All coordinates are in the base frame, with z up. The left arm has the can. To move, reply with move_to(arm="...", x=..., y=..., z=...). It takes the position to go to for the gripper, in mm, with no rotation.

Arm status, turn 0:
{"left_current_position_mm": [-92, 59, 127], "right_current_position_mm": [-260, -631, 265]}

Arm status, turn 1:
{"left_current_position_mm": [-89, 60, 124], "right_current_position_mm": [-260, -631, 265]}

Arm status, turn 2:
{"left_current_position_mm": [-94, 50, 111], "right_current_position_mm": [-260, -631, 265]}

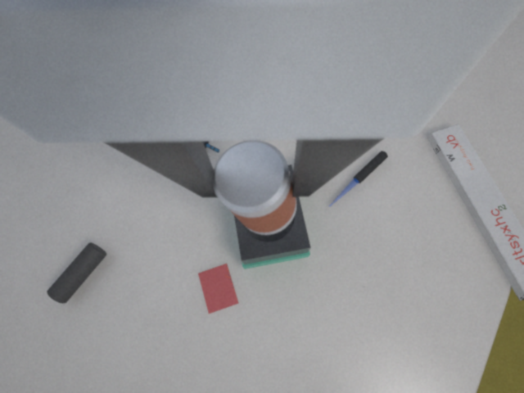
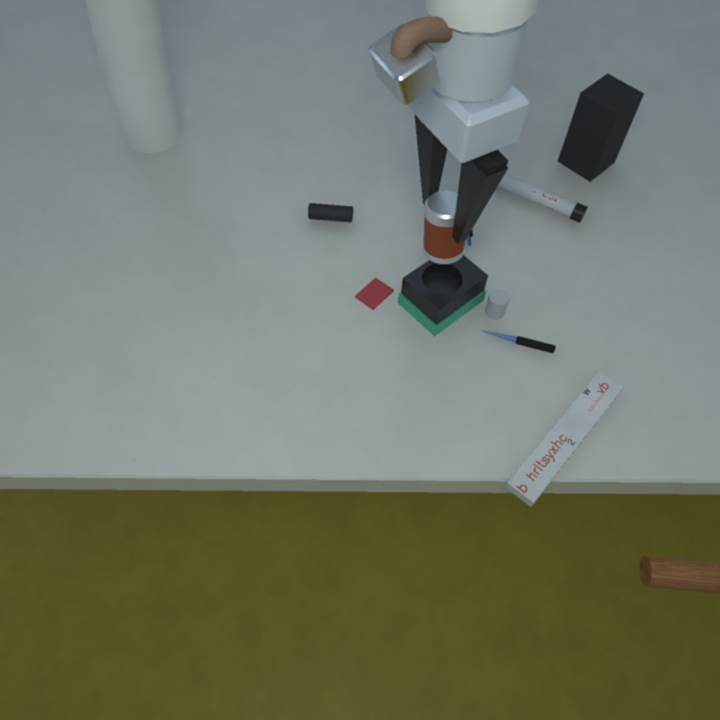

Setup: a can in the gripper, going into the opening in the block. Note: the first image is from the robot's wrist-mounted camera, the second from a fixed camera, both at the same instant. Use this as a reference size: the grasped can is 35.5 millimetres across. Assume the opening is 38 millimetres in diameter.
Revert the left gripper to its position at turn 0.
move_to(arm="left", x=-92, y=59, z=127)
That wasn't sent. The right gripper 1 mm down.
move_to(arm="right", x=-260, y=-631, z=264)
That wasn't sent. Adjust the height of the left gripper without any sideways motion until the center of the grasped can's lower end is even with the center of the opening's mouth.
move_to(arm="left", x=-94, y=50, z=71)
